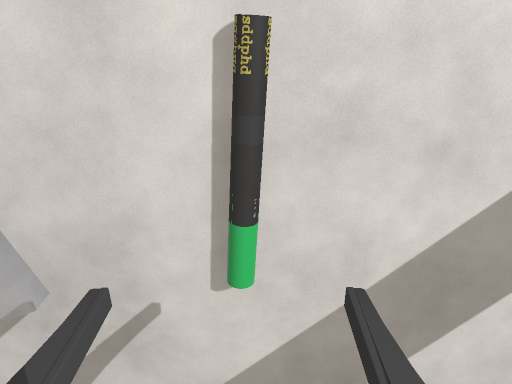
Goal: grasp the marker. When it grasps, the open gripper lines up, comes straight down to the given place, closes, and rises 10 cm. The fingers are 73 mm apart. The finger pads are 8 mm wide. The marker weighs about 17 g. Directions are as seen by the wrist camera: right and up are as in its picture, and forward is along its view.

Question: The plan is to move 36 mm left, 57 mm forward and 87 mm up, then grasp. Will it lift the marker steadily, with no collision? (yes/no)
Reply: no

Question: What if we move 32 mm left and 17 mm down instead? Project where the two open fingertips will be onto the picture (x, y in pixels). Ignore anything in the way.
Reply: [7, 350] and [240, 350]
